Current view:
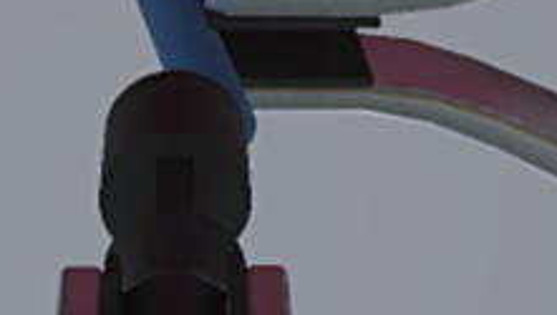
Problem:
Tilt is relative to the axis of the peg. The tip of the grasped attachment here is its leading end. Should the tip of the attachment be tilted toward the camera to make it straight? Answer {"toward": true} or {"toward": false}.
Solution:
{"toward": true}
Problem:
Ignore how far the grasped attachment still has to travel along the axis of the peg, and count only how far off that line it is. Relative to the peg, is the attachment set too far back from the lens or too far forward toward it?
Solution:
Too far forward toward the lens, 2.8 mm.
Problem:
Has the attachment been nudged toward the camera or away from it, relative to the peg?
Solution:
Toward it
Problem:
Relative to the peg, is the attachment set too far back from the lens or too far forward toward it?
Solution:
Too far forward toward the lens, 2.8 mm.
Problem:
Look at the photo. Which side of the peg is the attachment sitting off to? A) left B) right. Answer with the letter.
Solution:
A
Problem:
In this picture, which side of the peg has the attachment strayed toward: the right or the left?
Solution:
It has strayed toward the left.
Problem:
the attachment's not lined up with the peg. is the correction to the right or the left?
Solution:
to the right
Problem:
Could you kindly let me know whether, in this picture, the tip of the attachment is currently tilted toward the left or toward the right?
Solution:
The tip is tilted toward the right.
